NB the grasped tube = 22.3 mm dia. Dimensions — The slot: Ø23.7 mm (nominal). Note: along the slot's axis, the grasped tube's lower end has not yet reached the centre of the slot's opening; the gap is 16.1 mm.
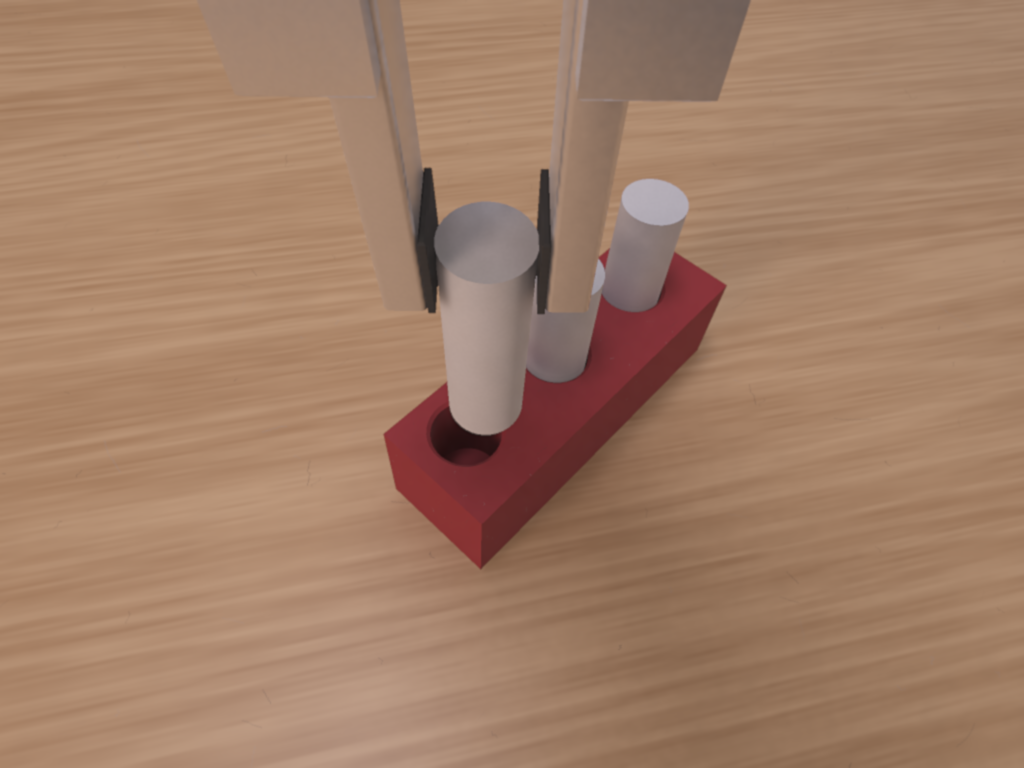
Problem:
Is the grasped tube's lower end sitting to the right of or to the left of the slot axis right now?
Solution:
right
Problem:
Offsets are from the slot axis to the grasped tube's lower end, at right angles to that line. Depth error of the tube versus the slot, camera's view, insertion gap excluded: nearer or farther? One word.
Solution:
farther
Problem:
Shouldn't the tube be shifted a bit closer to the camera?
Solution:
Yes
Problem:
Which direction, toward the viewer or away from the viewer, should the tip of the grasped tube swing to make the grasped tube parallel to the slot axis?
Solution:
toward
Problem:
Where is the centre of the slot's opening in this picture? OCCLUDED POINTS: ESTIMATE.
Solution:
(466, 431)
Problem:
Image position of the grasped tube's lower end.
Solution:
(485, 402)
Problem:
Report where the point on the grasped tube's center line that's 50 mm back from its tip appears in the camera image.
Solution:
(486, 311)
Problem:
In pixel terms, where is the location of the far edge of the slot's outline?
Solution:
(466, 400)
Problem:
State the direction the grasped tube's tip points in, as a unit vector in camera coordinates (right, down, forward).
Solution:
[-0.04, 0.47, 0.88]
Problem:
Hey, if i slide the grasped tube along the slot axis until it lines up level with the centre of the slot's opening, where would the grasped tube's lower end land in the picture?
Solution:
(485, 428)
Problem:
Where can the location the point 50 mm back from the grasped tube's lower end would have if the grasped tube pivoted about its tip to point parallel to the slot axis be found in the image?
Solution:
(488, 296)
